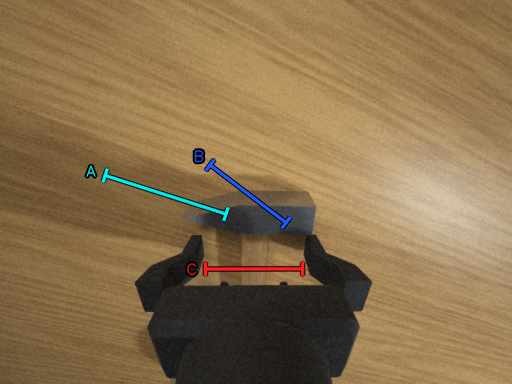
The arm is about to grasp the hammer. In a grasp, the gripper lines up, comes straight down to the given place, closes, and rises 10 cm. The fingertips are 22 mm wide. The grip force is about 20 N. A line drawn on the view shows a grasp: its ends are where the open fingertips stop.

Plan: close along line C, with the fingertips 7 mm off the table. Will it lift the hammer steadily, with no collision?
Yes
